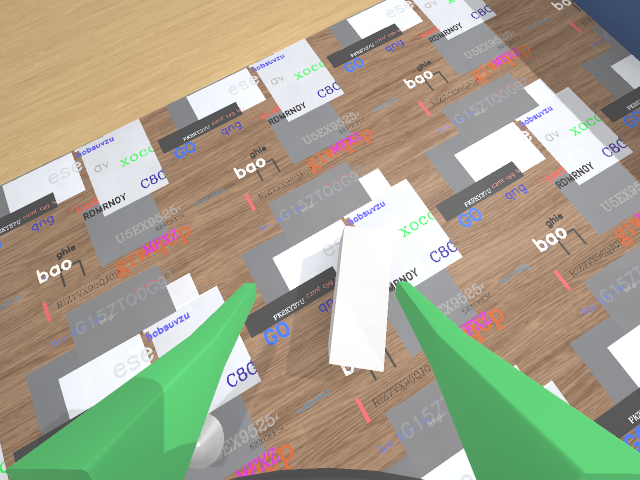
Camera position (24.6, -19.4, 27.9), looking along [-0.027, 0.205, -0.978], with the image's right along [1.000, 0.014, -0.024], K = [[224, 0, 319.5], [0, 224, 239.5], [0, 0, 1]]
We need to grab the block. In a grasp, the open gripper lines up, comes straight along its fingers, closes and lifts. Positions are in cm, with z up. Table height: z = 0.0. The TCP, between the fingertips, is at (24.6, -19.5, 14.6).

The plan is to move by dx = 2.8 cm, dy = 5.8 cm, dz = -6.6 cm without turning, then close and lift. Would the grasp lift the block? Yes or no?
No

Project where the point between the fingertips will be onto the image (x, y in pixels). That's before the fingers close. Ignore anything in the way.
(357, 223)

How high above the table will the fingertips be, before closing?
8.0 cm

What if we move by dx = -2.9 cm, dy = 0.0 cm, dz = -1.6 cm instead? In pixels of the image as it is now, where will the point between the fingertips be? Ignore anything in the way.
(280, 288)

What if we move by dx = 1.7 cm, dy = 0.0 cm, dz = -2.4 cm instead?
(350, 288)
